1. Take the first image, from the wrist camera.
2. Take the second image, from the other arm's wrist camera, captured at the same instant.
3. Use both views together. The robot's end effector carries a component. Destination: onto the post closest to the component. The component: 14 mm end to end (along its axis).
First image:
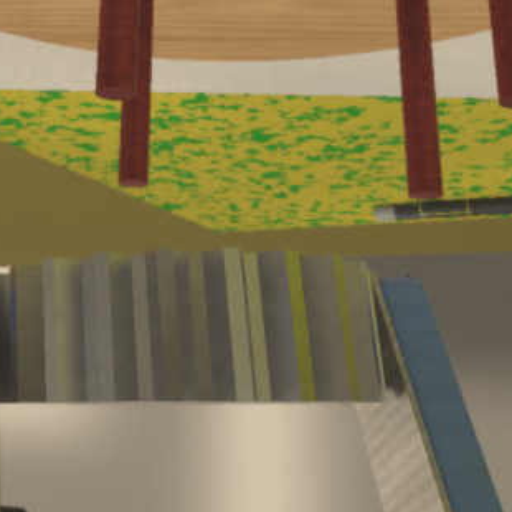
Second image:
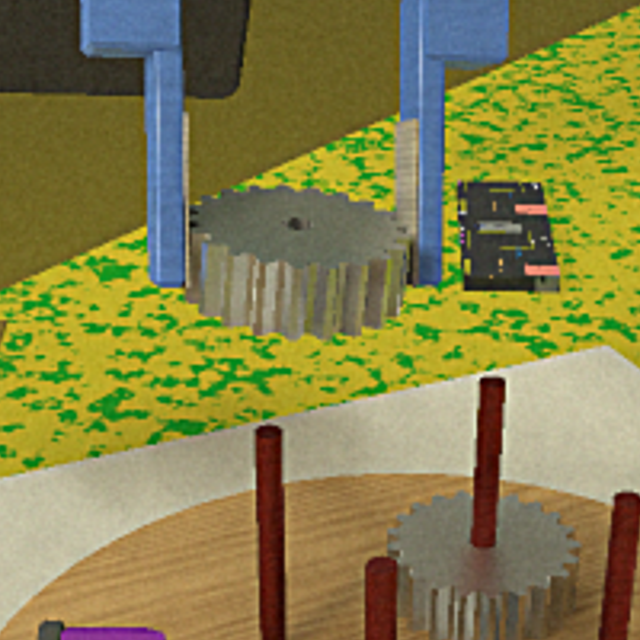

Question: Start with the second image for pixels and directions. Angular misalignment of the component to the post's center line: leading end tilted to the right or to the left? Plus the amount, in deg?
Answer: 5° left

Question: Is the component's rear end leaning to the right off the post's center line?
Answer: yes

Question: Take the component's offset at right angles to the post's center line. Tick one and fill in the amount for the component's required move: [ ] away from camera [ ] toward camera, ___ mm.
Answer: Toward camera, 9.1 mm

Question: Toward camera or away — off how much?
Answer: 9.1 mm away from the camera.

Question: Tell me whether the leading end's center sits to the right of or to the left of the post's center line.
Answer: right

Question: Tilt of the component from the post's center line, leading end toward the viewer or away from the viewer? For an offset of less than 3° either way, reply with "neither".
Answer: neither
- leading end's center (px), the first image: (174, 277)
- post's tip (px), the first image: (115, 94)
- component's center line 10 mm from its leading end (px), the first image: (180, 369)
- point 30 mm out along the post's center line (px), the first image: (105, 328)
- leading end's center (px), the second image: (292, 292)
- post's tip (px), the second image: (268, 431)
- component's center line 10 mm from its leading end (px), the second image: (296, 242)
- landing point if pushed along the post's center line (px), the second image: (293, 407)
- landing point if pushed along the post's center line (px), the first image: (178, 77)

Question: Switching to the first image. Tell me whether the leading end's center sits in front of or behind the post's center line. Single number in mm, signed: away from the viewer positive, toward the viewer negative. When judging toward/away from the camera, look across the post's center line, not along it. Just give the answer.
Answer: -6.8

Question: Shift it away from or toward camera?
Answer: Away
